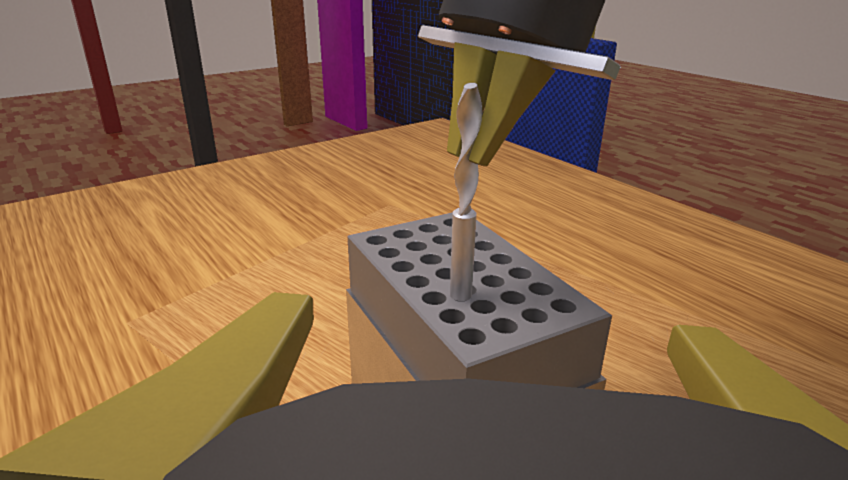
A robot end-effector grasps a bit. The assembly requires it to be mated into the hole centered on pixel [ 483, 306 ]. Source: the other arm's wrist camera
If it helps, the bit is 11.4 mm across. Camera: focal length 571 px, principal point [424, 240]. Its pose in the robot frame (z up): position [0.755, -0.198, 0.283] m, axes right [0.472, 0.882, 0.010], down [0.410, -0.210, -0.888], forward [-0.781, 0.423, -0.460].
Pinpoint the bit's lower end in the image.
[460, 296]
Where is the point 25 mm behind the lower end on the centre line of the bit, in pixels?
[462, 254]
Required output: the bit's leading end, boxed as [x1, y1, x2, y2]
[451, 291, 469, 301]
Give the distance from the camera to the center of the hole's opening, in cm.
28.9 cm
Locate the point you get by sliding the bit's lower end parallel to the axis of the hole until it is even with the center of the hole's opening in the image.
[460, 297]
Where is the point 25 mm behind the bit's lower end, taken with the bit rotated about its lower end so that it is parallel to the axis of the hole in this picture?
[462, 254]
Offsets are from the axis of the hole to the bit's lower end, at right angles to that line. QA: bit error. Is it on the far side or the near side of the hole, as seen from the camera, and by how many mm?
Far side, 6.9 mm
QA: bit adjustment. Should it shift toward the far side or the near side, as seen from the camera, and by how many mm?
Near side, 6.9 mm
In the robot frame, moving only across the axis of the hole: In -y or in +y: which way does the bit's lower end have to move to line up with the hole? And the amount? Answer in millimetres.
5.7 mm +y
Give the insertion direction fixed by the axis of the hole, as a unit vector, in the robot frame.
[0.00, 0.00, -1.00]
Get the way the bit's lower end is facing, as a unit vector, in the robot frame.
[0.00, 0.00, -1.00]
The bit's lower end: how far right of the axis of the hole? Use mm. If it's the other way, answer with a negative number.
-11.7
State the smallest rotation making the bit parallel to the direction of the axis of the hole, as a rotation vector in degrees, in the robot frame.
[0, 0, 0]
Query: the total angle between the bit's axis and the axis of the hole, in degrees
0
